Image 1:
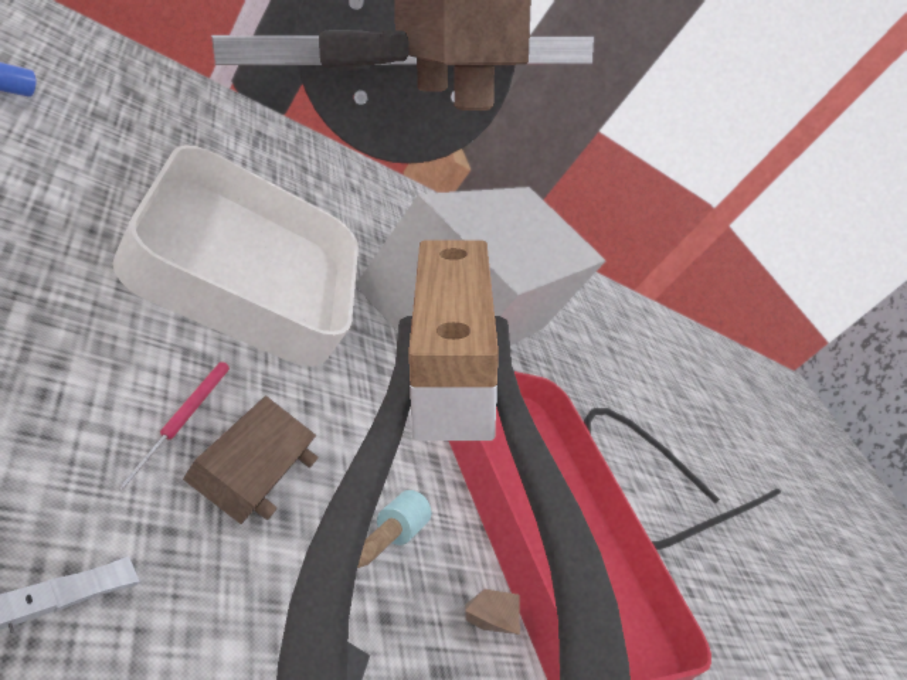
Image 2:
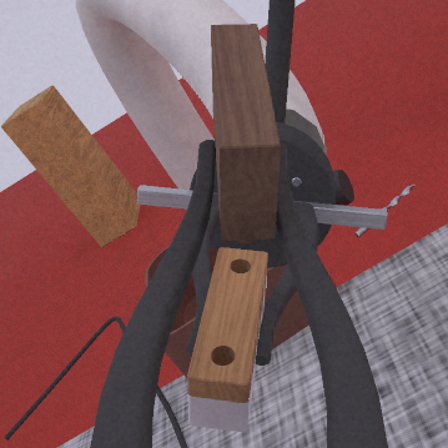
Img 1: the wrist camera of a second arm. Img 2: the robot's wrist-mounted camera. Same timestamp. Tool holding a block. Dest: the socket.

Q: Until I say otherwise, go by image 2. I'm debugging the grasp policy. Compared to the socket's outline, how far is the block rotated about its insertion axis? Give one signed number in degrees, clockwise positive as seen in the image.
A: -12°
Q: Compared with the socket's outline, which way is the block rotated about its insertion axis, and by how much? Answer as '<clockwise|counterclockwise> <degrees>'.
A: counterclockwise 12
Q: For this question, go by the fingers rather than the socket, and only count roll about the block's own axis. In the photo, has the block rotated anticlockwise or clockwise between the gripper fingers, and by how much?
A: It has rotated 5° anticlockwise between the fingers.
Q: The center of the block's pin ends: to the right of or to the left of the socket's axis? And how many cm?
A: 0.13 cm right
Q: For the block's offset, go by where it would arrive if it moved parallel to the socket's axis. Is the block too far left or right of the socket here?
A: right
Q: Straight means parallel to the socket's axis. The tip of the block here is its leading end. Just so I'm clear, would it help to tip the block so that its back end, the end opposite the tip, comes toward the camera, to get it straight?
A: No
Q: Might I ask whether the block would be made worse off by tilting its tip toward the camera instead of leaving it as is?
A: No
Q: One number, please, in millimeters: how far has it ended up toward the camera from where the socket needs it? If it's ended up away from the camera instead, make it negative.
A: -5.4 mm
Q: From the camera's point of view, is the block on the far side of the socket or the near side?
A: The far side
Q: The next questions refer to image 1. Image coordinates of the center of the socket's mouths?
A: [453, 288]
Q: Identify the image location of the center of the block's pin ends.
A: [450, 98]
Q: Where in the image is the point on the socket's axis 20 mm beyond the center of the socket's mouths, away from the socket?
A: [453, 211]
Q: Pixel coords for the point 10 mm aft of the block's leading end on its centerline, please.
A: [450, 45]
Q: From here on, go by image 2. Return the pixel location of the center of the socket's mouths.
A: [232, 307]
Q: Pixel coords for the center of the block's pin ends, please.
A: [240, 186]
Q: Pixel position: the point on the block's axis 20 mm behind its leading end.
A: [240, 135]
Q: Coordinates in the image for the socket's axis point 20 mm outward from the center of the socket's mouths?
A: [233, 263]
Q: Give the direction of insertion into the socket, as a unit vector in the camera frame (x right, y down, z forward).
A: [-0.05, 0.84, 0.53]
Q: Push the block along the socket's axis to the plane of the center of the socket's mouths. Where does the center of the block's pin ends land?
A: [236, 295]
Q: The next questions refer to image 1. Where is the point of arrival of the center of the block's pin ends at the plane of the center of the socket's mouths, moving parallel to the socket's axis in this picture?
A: [450, 299]
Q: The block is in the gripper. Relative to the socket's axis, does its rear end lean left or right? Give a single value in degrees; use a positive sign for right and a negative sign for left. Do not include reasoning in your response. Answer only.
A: 0
